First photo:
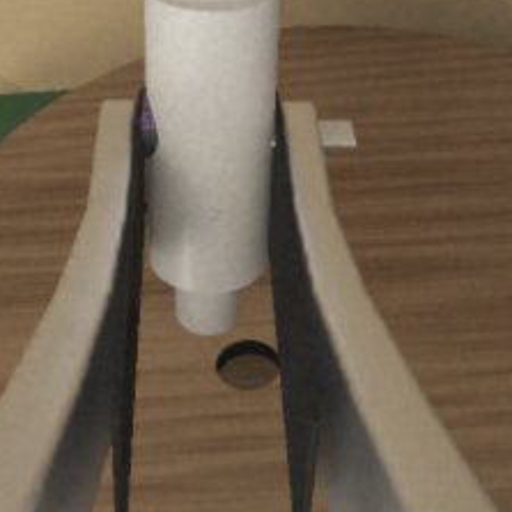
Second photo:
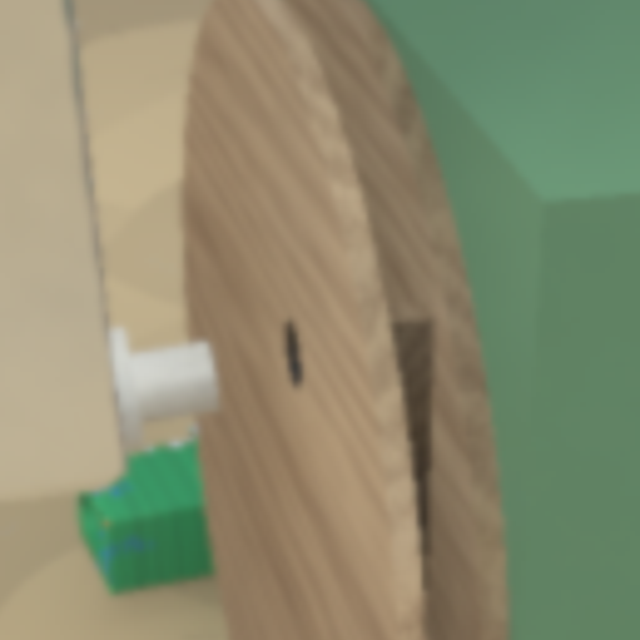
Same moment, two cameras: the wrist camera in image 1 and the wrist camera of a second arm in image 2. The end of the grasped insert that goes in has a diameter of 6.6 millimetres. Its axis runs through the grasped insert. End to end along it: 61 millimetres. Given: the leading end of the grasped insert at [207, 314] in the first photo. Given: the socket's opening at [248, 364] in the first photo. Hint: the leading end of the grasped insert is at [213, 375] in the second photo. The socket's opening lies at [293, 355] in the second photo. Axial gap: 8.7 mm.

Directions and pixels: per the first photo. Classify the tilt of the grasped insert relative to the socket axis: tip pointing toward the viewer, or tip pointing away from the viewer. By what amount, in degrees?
6.2° toward
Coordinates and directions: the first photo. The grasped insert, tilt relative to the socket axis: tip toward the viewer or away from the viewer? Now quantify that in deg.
6.2° toward
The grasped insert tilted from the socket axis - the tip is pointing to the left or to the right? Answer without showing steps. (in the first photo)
Left
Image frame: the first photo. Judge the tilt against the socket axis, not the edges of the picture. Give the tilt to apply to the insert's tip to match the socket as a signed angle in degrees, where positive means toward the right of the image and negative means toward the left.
+5.1°
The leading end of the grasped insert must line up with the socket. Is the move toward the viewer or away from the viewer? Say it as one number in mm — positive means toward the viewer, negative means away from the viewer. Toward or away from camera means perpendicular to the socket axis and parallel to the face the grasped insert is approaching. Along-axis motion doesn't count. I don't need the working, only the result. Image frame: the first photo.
-0.5
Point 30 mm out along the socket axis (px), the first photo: [231, 144]
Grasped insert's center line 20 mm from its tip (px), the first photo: [210, 149]
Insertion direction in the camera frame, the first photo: [0.08, 0.82, 0.57]
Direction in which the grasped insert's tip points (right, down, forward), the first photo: [-0.01, 0.88, 0.48]
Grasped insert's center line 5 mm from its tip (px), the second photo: [162, 384]
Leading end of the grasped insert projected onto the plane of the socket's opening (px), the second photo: [302, 366]
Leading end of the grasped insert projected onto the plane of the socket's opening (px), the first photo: [213, 371]
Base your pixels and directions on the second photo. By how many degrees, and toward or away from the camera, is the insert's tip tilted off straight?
7.3 degrees, toward the camera.
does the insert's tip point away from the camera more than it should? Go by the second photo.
no
